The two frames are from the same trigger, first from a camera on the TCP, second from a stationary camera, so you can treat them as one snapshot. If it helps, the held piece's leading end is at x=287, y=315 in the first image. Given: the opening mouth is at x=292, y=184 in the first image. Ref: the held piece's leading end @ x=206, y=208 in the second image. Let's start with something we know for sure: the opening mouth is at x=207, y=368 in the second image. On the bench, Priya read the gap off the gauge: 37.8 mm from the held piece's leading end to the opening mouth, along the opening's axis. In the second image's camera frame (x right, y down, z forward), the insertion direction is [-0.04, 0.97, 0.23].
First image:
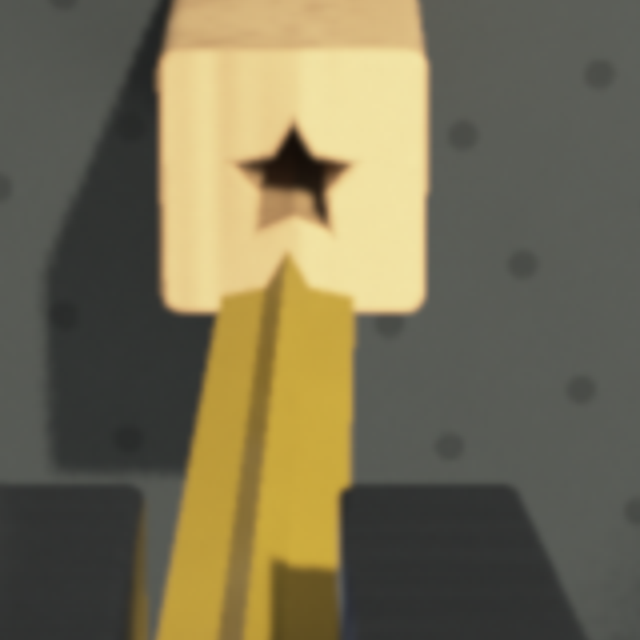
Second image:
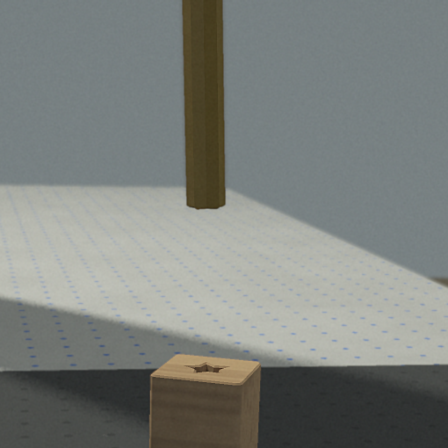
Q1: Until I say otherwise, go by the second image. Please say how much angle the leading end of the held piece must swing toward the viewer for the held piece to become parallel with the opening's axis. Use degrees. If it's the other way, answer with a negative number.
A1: 0
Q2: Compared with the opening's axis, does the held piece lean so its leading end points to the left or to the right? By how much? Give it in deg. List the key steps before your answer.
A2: Leading end at x=206, y=208
30 mm back along its center line: x=203, y=73
If it were straight, that would be at x=210, y=73
The difference has a component of 6.3 px to the left
At about 4.5 px/mm, that's 6.3 / 4.5 = 1.4 mm
Its tail end leans asin(1.4 / 30) = 3° that way, so its leading end points to the right
=> right, 3°
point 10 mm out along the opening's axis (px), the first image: x=291, y=219
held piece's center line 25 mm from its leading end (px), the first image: x=276, y=426
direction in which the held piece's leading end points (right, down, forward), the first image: [0.02, -0.29, 0.96]
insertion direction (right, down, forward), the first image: [0.00, -0.33, 0.95]
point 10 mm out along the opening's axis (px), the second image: x=208, y=326
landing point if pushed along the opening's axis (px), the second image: x=201, y=367
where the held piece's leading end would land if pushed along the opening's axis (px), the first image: x=292, y=167
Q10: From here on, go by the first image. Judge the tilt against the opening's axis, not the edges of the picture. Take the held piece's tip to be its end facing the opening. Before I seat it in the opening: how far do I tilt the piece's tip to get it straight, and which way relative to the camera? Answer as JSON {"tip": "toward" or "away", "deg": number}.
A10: {"tip": "toward", "deg": 2}
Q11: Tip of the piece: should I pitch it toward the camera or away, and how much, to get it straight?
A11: Toward, 2°
